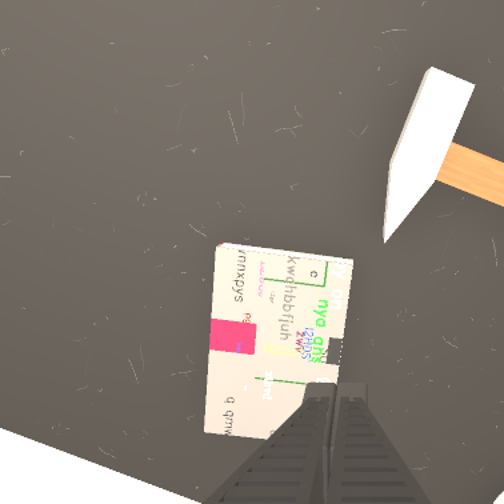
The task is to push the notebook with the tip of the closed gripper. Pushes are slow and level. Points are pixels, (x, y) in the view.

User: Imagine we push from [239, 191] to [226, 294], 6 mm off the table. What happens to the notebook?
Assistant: It slides, and turns counterclockwise by about 15° (seen from above).
